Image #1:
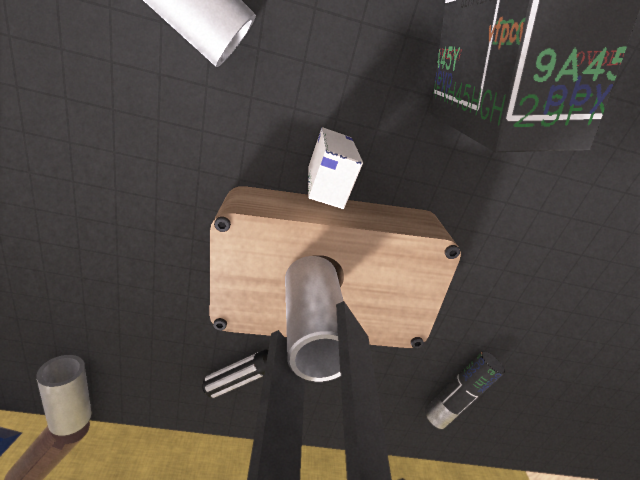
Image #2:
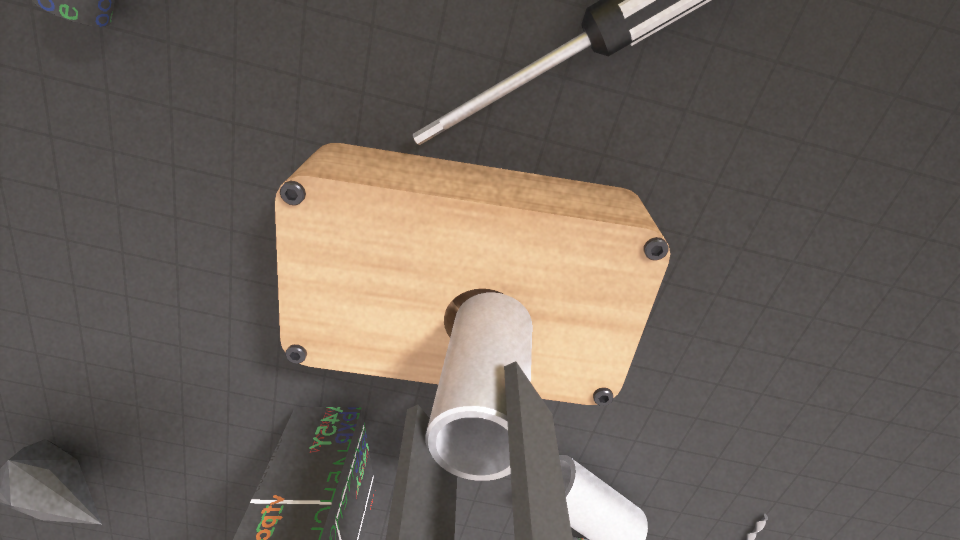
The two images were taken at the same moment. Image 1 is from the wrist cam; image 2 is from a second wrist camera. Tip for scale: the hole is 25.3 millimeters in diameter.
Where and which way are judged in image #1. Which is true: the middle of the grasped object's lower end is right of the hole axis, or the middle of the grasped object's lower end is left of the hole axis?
Left
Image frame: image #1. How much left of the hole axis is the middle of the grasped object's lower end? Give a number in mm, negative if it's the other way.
3.4
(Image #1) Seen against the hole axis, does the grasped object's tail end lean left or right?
Right
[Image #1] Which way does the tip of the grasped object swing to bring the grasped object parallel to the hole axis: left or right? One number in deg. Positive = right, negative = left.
4
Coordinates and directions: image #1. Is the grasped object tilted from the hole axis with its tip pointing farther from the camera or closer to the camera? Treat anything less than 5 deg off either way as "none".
none
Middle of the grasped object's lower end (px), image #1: (311, 278)
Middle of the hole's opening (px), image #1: (318, 277)
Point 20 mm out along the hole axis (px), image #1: (319, 304)
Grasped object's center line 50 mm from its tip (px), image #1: (322, 358)
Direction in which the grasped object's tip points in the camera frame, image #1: [-0.10, -0.48, 0.87]
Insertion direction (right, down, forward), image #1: [-0.03, -0.49, 0.87]
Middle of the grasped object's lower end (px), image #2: (493, 325)
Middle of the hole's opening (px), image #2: (482, 322)
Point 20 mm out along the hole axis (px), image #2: (481, 361)
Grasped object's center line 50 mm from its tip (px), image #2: (476, 446)
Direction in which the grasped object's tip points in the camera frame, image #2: [0.10, -0.49, 0.87]
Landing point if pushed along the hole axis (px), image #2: (493, 323)
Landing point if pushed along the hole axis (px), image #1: (311, 276)
